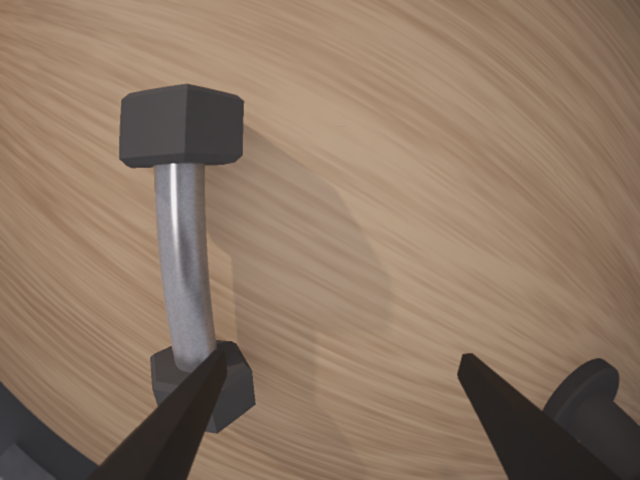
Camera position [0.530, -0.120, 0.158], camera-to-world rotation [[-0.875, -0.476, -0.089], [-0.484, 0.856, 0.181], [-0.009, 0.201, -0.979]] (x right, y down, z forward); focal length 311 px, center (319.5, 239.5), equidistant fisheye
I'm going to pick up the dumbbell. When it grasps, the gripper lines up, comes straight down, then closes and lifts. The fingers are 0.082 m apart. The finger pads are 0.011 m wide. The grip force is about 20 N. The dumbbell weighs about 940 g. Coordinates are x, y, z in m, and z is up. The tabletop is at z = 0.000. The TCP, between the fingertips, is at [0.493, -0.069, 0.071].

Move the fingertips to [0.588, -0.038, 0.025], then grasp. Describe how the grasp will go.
It's held firmly, and lifts cleanly.

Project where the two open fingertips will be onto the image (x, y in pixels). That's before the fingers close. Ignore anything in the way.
[88, 265] and [218, 275]

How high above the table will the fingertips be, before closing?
0.025 m

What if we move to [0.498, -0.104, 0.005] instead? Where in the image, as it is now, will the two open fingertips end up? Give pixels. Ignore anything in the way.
[282, 233] and [439, 238]

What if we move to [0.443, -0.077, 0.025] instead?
[352, 341] and [498, 335]

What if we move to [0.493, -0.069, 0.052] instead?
[239, 335] and [441, 338]

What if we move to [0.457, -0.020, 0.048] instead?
[270, 433] and [430, 431]
